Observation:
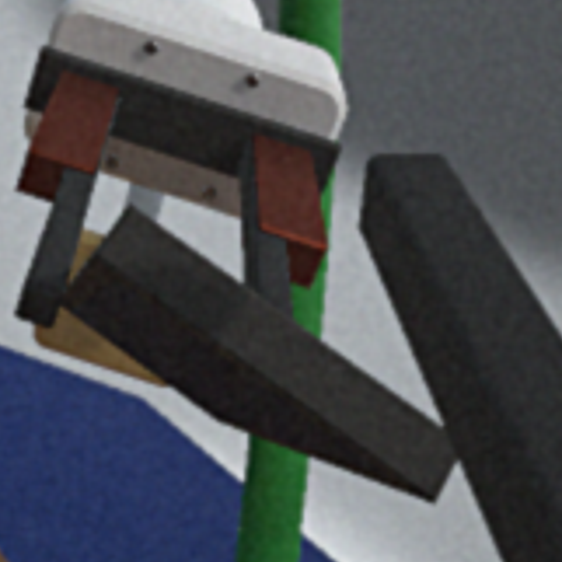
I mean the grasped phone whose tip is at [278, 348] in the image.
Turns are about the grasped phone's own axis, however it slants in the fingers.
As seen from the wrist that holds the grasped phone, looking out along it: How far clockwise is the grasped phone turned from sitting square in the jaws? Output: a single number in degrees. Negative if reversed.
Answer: -17
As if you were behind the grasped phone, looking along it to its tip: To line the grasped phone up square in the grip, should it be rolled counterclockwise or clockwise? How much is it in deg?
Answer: 17° clockwise
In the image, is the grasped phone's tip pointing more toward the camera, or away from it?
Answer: toward
